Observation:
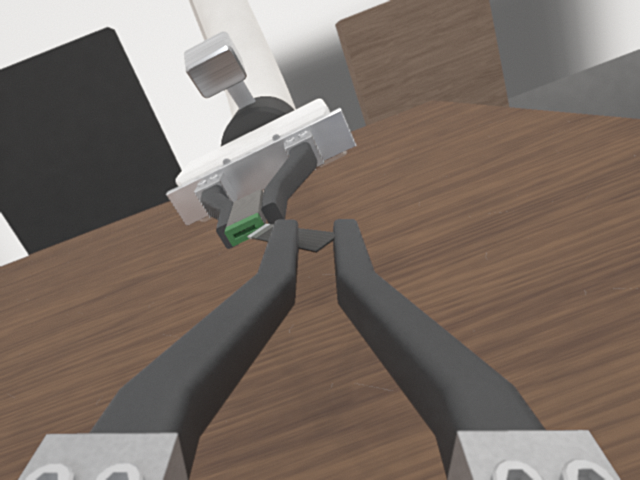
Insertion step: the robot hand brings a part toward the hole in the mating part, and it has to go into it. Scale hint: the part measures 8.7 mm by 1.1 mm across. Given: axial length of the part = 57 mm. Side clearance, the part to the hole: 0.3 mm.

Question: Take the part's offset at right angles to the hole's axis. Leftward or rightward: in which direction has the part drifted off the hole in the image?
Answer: Rightward
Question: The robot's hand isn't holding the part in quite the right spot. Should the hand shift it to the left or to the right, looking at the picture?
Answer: It should shift it to the left.
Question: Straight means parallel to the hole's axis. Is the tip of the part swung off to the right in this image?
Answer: No.
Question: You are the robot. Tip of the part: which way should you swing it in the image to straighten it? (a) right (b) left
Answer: a
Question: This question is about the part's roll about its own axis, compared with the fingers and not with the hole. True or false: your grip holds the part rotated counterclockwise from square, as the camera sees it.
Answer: True
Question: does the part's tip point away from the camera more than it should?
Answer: yes
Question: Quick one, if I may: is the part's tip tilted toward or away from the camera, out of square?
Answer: Away
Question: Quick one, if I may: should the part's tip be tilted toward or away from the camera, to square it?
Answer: Toward
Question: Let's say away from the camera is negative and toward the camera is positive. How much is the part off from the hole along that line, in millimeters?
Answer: +4.1 mm
